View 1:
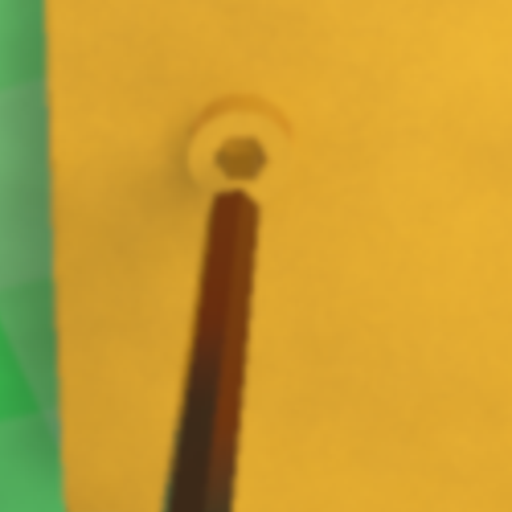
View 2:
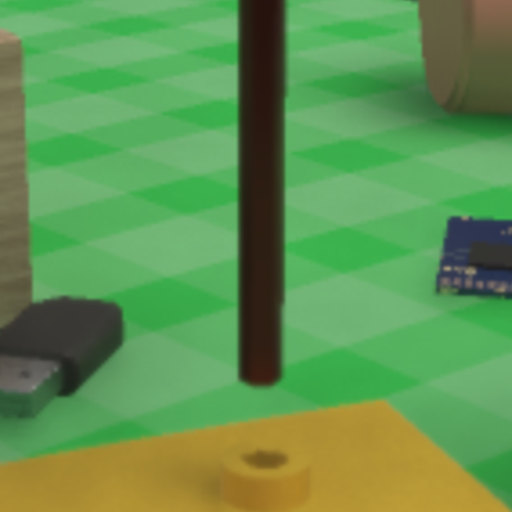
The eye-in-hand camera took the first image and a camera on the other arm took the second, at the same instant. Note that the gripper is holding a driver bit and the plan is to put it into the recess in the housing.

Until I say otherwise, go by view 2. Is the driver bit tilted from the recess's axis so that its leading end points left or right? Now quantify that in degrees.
right, 0.3°

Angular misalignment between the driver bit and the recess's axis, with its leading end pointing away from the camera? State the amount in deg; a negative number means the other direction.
-2.1

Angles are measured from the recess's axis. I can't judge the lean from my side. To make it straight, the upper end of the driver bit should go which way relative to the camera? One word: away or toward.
toward

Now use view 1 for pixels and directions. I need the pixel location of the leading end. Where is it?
[233, 209]

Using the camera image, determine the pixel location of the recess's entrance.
[241, 159]

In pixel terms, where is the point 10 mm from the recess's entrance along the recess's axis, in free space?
[239, 206]

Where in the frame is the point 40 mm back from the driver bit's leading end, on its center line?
[201, 471]

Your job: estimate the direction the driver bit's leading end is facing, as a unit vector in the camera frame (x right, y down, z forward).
[0.06, -0.48, 0.87]

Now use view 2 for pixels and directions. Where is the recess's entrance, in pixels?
[265, 458]

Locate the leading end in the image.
[260, 381]

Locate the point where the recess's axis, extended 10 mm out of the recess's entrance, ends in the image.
[266, 378]

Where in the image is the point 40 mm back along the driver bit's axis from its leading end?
[261, 34]

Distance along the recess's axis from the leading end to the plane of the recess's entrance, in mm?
9.6 mm

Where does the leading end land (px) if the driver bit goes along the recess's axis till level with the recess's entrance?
[259, 457]

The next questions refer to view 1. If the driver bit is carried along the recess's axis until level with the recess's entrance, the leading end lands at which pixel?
[236, 164]

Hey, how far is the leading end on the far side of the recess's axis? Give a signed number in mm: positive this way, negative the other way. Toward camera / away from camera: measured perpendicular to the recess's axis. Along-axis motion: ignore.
0.5
